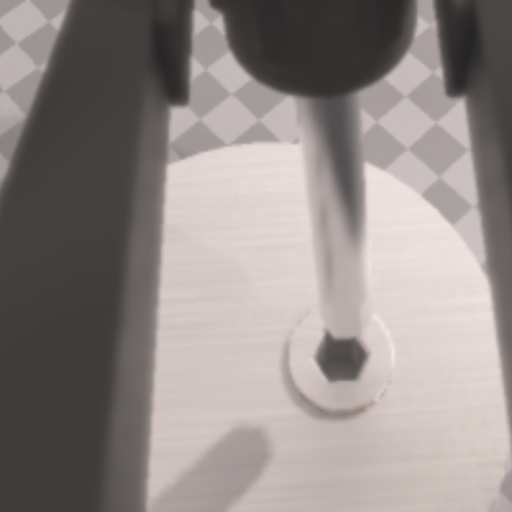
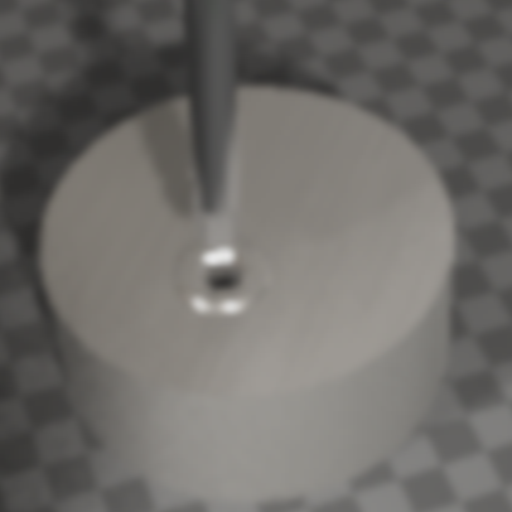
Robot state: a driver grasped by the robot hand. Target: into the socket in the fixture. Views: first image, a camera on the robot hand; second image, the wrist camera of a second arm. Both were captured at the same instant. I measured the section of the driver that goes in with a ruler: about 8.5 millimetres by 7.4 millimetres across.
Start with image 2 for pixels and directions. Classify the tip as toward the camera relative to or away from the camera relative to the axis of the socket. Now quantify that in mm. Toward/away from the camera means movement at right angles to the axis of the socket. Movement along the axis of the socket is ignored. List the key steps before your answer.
Image 2: tip at (218, 235), socket at (221, 272)
Image 1: tip at (347, 316), socket at (340, 354)
Let g be the gap along the axis, d the offset away from image 2's camera, and s the offset to the right in image 2
s ≈ 0.1 mm
In image 2 it looks 6.8 mm out along the axis: 0.65 g + 0.76 d = 6.8
In image 1 it looks 5.5 mm out along the axis: 0.4 g - 0.46 d + 0.79 s = 5.5
Solving: g = 12.0 mm, d = -1.3 mm
So: 1.3 mm toward
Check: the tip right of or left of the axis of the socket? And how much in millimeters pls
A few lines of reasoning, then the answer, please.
Tip at (218, 235), socket at (221, 272)
Gap along the axis ≈ 12.0 mm
Pushed straight in, it lands at (222, 277)
Its miss has a component of 0.3 px right
Scale that way ≈ 5.21 px/mm
Offset = 0.3 / 5.21 = 0.1 mm
So: 0.1 mm right
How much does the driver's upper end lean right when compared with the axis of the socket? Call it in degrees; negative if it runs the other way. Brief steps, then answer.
Tip at (218, 235)
50 mm back along its center line: (209, 28)
If it were straight, that would be at (197, 33)
The difference has a component of 13.0 px right
At about 6.08 px/mm, that's 13.0 / 6.08 = 2.1 mm
Its upper end leans asin(2.1 / 50) = 2° that way, so its tip points left
So: 2
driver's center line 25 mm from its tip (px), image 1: (339, 231)
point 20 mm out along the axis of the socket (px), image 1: (339, 297)
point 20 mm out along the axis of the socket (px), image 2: (214, 201)
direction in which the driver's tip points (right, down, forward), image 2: [-0.01, 0.65, 0.76]
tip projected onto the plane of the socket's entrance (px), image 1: (347, 349)
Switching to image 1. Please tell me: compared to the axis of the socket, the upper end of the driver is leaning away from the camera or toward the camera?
away
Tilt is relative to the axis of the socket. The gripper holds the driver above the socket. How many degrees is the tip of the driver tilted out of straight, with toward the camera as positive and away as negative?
+2°
